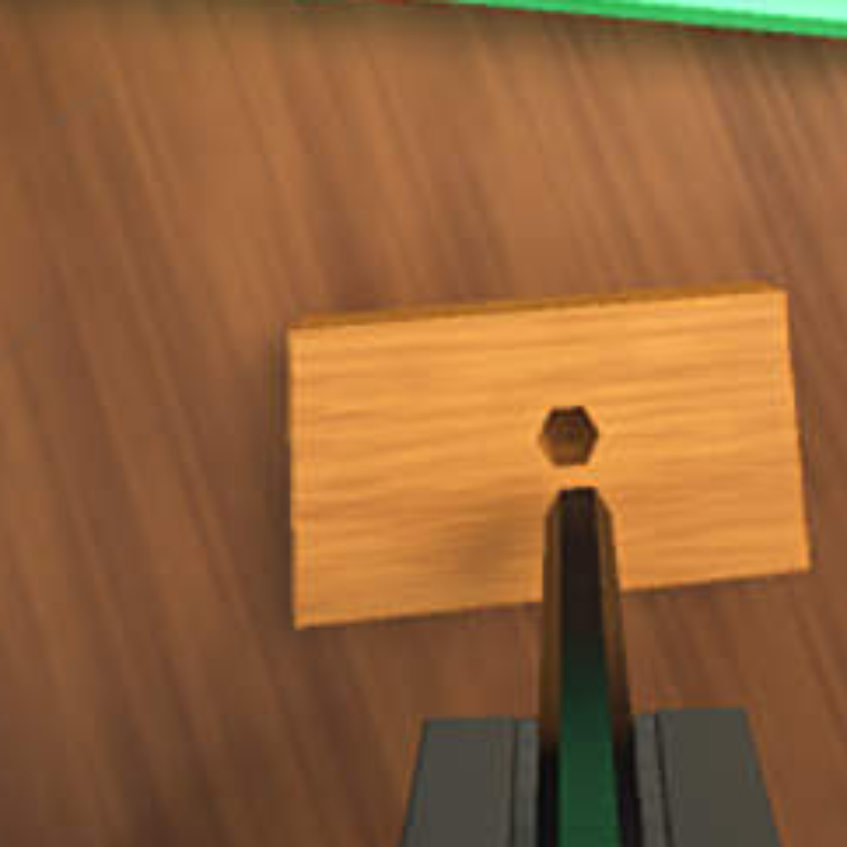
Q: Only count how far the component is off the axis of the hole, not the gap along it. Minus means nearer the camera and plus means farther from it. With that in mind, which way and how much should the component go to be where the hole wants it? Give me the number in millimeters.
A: -4.8 mm

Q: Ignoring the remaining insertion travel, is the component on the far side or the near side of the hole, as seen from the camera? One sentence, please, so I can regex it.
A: It is on the far side.

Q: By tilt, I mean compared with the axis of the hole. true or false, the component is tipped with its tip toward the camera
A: true

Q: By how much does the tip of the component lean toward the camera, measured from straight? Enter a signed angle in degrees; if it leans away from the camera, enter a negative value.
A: 10.7°

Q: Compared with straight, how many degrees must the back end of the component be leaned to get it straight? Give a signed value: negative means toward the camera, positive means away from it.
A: -10.7°

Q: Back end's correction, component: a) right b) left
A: a
